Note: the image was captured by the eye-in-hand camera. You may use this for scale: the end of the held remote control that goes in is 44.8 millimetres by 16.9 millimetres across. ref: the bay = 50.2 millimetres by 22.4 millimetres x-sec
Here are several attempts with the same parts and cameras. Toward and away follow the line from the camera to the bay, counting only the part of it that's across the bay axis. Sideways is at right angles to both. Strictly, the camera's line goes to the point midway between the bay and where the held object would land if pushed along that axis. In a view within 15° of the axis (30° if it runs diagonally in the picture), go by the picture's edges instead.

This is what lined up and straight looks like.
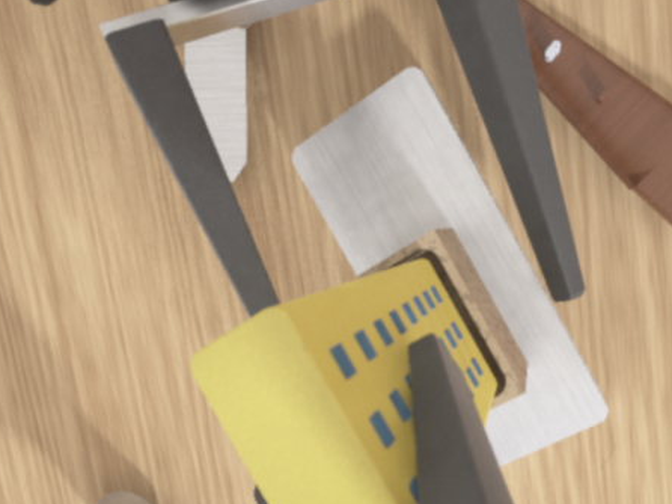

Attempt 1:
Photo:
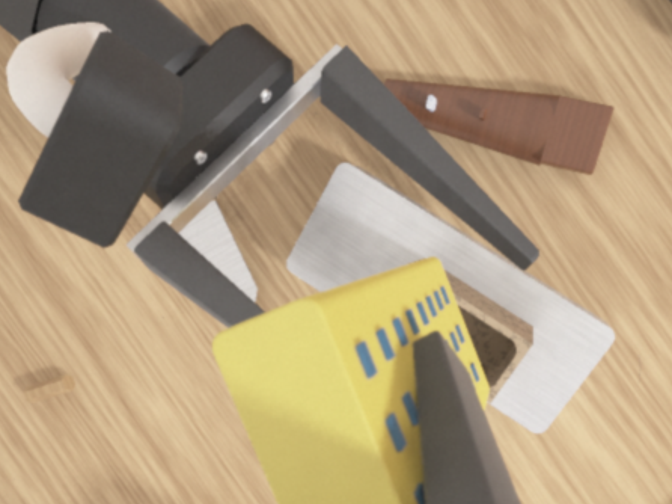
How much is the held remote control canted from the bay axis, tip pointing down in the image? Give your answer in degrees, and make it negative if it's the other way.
0

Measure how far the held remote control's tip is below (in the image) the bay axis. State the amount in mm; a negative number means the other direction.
-8.7
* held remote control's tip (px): (438, 334)
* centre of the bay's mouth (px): (449, 334)

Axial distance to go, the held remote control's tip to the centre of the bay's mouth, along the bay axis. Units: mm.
Hard to tell when looking along the axis: about 39 to 64 mm. A look from the side would settle it.

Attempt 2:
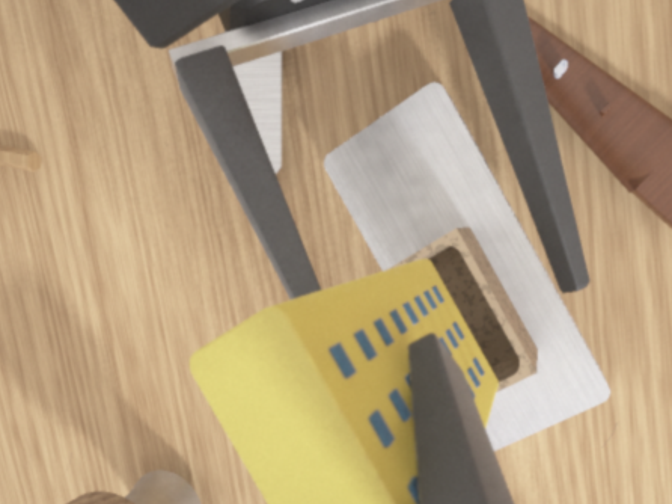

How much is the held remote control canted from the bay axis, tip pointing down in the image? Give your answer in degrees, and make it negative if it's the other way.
0

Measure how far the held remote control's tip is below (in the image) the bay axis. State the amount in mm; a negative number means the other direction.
0.0
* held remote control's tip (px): (440, 334)
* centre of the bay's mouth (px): (460, 320)

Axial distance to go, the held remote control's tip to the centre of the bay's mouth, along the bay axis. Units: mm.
Hard to tell when looking along the axis: about 18 to 41 mm. A look from the side would settle it.

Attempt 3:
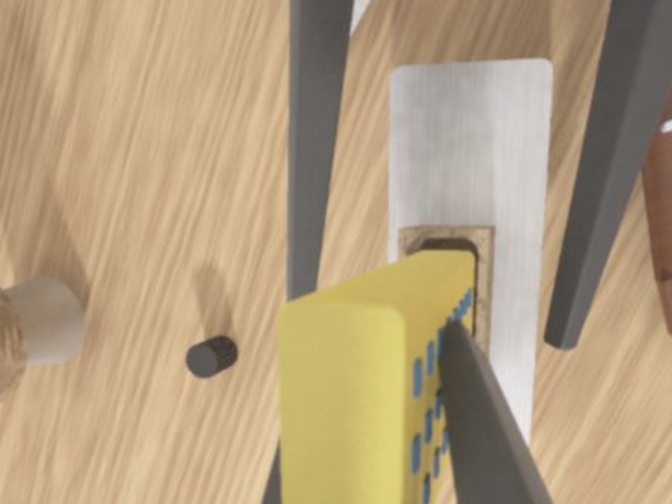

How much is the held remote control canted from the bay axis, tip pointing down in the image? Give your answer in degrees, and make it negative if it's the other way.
0

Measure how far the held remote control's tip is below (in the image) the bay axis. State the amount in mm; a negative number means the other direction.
0.5
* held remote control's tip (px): (443, 326)
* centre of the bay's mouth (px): (440, 319)

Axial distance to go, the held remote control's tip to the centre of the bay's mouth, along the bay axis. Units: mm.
Hard to tell when looking along the axis: about 0 to 21 mm. A look from the side would settle it.

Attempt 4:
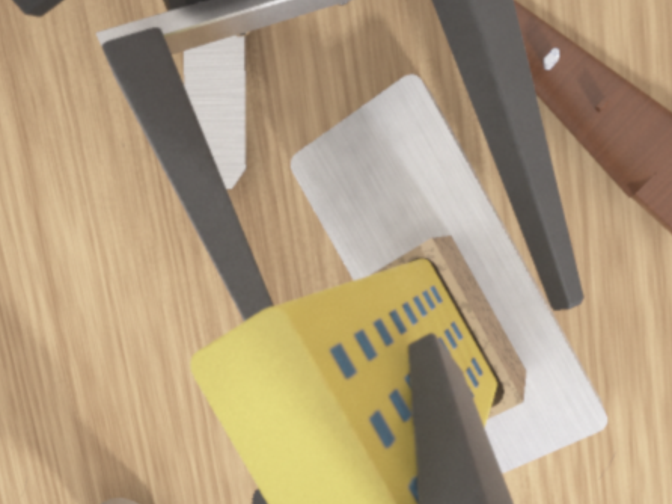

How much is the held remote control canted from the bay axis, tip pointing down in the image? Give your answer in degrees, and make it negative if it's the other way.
0

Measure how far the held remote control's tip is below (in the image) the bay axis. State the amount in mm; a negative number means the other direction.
-2.4
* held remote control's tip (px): (438, 334)
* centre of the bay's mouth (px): (437, 342)

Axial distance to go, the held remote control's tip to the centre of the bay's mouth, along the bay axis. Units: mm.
Hard to tell when looking along the axis: about 0 to 11 mm. A look from the side would settle it.

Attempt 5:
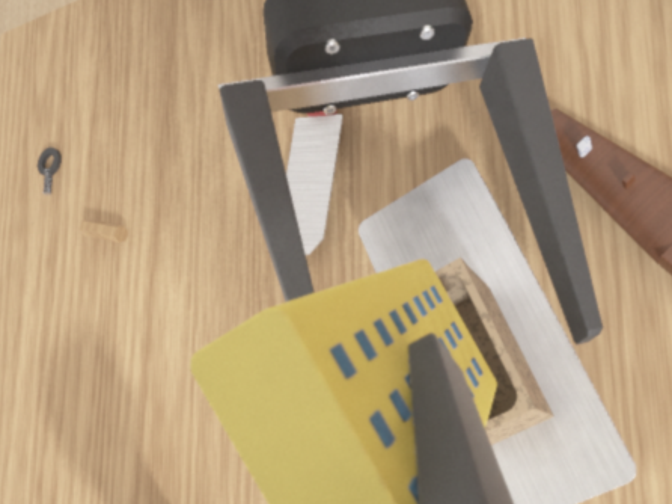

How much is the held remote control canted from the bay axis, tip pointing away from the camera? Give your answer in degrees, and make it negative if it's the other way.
18

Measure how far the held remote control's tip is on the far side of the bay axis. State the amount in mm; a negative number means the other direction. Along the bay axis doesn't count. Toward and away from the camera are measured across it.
1.3
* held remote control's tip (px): (438, 334)
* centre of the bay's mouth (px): (457, 349)
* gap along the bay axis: 18.7 mm
